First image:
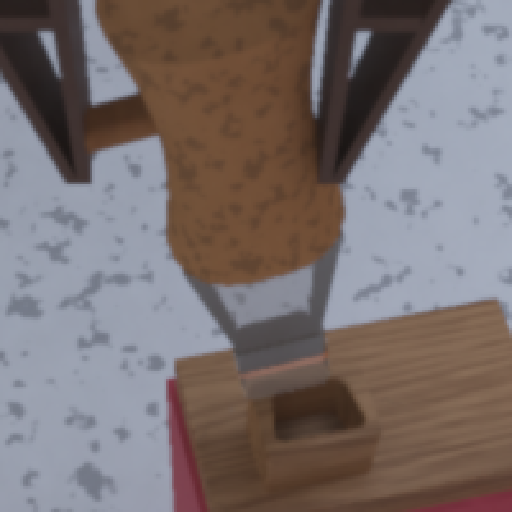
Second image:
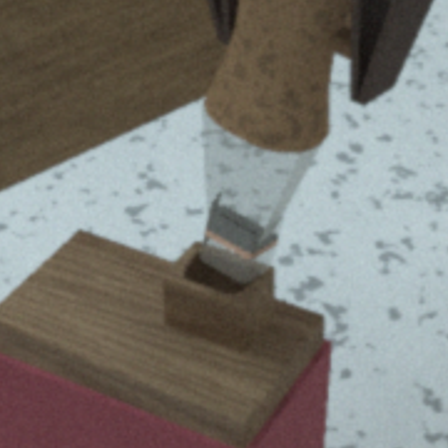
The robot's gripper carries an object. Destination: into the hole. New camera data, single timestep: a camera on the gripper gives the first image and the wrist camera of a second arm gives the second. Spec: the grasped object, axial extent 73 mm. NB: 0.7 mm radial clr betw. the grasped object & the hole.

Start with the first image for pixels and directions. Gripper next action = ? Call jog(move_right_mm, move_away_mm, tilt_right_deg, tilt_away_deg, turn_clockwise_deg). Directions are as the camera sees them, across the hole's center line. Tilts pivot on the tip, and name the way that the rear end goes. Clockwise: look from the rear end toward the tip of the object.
jog(6.1, -1.6, 9, 5, -4)
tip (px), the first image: (283, 369)
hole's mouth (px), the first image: (314, 408)
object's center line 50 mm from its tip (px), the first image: (240, 147)
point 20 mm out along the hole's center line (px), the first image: (327, 334)
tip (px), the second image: (232, 261)
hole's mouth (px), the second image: (219, 272)
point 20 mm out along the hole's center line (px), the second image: (219, 194)
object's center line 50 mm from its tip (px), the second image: (280, 56)
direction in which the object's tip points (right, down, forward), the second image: [-0.19, 0.74, 0.64]
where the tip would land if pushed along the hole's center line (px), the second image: (231, 289)
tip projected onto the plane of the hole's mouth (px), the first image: (280, 395)
